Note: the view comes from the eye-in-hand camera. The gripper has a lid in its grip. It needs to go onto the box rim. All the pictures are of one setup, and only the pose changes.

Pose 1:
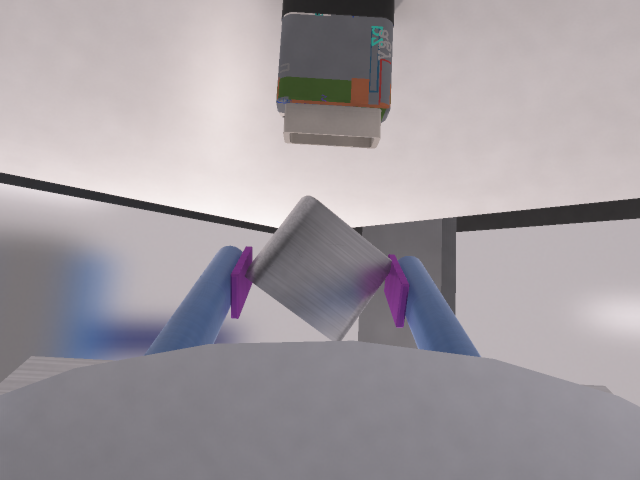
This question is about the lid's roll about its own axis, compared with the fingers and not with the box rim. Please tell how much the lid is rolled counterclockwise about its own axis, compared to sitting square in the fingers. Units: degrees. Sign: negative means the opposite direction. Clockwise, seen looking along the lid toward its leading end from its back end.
-16
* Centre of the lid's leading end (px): (348, 231)

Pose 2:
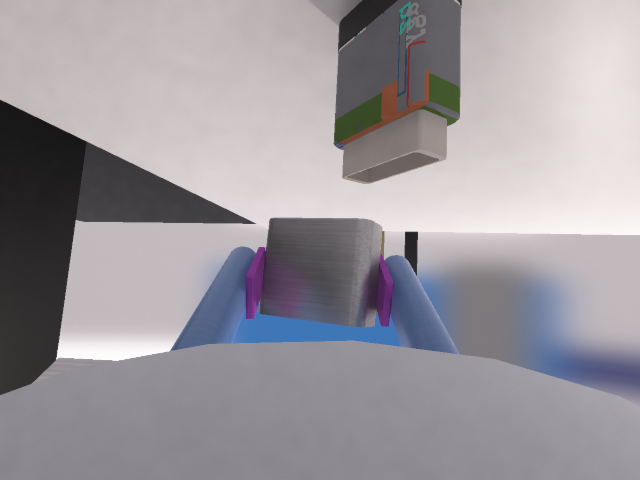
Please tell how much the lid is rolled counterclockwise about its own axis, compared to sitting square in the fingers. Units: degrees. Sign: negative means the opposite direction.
+27
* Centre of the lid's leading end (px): (324, 222)

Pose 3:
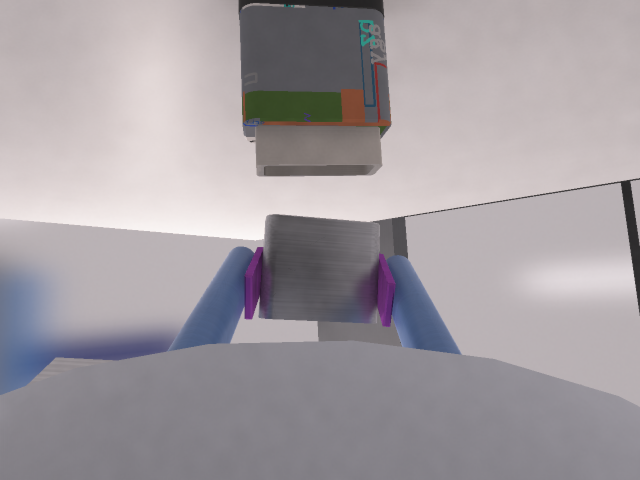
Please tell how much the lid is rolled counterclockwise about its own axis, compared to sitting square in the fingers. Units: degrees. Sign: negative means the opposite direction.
-9
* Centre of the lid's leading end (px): (322, 222)

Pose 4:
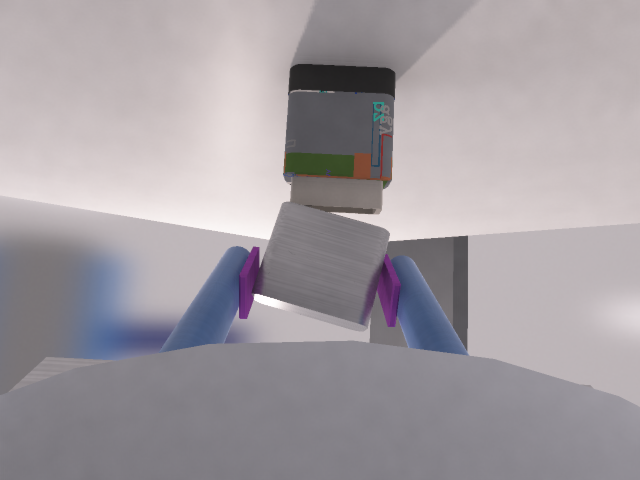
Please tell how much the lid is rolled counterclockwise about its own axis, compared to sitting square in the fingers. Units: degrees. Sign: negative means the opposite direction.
-1
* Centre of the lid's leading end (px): (334, 223)

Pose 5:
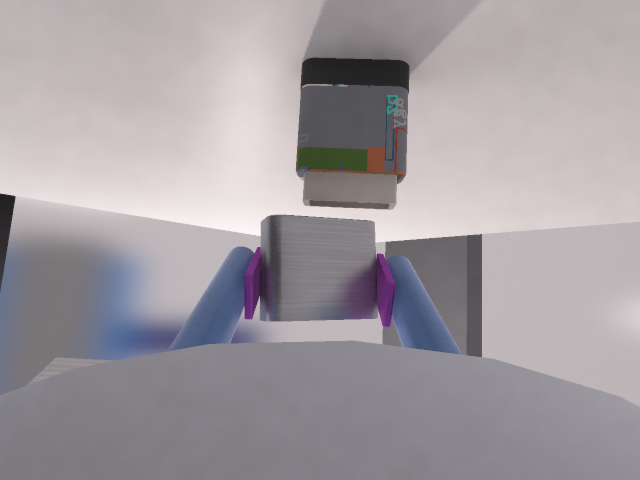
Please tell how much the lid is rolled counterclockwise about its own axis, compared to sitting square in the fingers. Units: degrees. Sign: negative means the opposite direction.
-20
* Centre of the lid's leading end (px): (318, 222)

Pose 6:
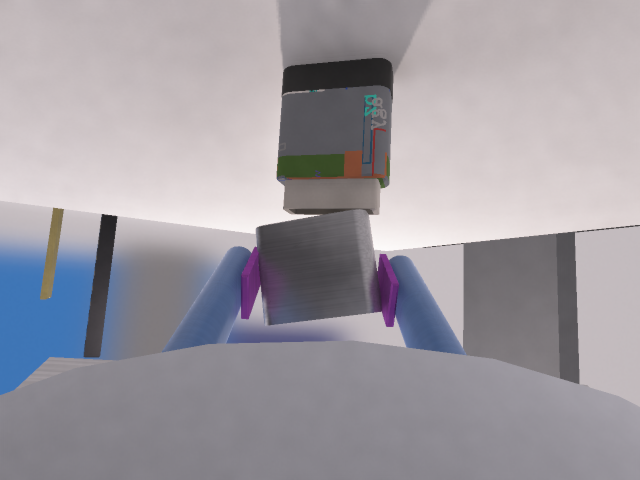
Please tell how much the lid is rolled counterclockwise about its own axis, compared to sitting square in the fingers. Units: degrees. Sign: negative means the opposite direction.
+14
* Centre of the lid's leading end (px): (312, 222)

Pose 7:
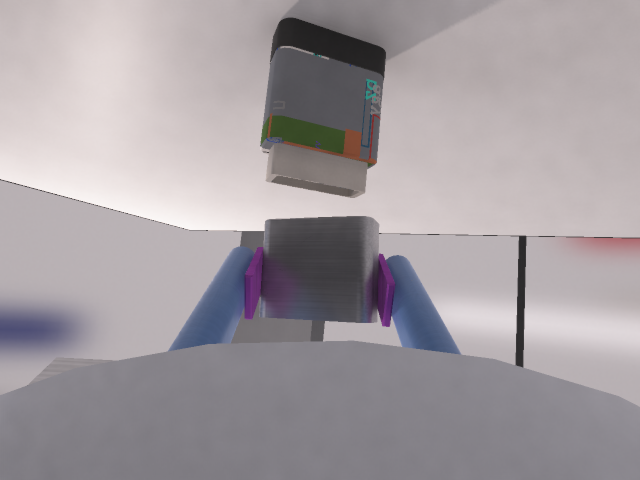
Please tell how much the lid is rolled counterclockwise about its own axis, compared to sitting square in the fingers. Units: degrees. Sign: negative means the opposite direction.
+21
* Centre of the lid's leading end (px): (321, 222)

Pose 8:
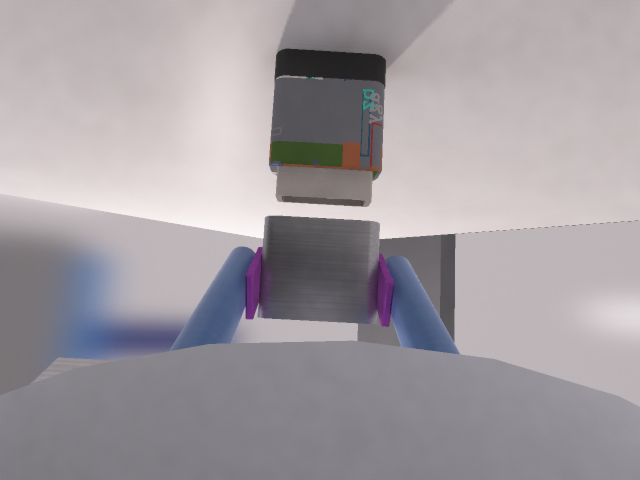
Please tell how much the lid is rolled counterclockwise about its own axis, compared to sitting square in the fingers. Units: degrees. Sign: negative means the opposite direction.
0
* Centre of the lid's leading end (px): (322, 222)
